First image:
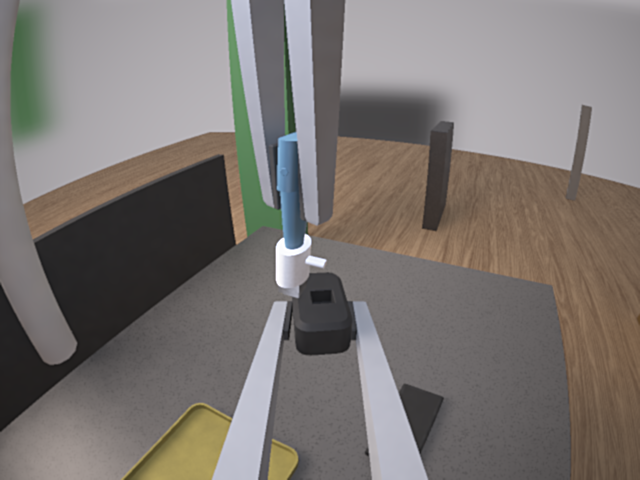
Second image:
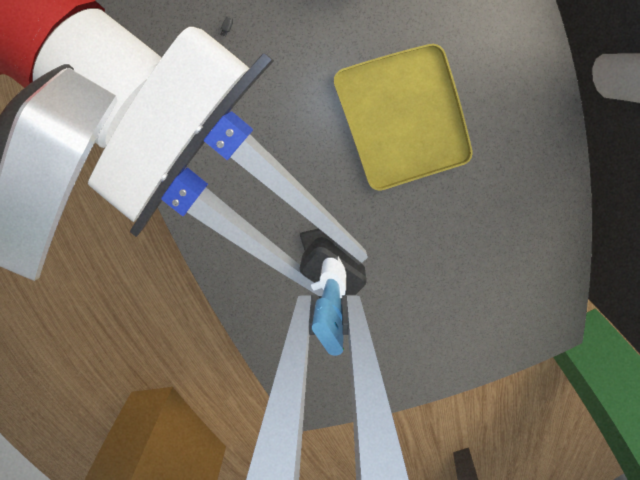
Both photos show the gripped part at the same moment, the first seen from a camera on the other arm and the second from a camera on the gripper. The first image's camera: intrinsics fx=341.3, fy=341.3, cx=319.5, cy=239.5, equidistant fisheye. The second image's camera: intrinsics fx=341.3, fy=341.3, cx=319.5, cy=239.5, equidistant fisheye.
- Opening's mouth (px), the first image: (322, 296)
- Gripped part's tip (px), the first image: (292, 289)
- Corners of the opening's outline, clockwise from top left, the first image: (310, 290), (331, 289), (334, 302), (312, 303)
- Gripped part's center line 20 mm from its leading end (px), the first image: (294, 245)
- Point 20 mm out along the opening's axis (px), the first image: (323, 255)
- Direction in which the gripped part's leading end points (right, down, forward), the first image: [-0.07, 0.89, 0.46]
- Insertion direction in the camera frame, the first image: [-0.01, 0.88, 0.47]
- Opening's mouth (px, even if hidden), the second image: (331, 277)
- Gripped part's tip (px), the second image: (334, 264)
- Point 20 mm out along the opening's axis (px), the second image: (330, 296)
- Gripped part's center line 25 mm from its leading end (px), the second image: (332, 291)
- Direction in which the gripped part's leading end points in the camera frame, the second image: [0.08, -0.46, 0.88]
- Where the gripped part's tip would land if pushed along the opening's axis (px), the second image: (334, 256)
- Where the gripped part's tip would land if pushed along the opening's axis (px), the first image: (293, 308)
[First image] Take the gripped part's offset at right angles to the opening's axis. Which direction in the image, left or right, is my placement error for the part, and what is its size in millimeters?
Left, 12 mm
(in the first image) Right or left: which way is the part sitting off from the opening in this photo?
left
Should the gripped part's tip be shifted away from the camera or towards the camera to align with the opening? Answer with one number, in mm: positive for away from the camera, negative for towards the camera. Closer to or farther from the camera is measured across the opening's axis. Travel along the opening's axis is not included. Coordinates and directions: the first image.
8
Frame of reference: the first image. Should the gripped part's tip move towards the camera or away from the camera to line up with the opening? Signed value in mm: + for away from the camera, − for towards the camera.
8
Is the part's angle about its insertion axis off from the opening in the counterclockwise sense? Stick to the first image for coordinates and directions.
No.
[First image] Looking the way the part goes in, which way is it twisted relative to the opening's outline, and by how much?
Clockwise, 26°
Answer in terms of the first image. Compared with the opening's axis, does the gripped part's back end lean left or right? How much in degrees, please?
3° right
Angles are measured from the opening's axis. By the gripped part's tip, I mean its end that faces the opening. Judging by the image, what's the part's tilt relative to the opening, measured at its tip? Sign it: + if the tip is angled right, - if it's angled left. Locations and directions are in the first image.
-3°
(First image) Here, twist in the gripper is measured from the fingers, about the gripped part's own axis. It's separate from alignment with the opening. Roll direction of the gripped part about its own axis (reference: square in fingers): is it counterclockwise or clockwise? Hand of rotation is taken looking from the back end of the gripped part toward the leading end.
Counterclockwise
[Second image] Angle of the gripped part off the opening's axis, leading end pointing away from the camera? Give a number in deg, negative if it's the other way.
-3
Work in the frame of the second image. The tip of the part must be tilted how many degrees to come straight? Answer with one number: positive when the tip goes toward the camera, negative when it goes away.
-3°
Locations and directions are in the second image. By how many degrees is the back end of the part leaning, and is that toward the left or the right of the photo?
2°, toward the left.
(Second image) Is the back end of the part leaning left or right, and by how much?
Left, 2°
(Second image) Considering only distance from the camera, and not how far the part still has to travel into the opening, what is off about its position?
It is too close to the camera
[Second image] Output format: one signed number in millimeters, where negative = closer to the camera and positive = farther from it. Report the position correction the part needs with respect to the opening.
15
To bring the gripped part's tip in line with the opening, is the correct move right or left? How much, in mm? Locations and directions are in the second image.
2 mm left
